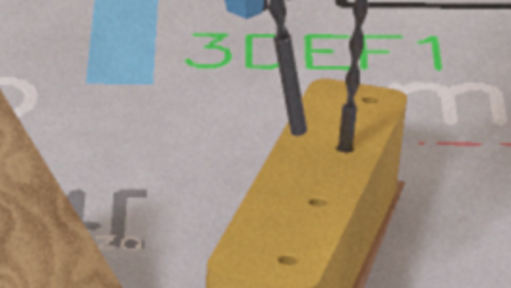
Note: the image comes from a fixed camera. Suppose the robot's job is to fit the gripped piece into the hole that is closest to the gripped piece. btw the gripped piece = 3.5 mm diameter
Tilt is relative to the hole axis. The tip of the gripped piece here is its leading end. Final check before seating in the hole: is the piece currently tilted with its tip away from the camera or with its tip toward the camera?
It is tilted with its tip 13.6° away from the camera.

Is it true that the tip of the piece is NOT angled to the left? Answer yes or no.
yes

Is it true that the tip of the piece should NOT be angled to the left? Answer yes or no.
no

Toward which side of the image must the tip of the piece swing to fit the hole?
Left
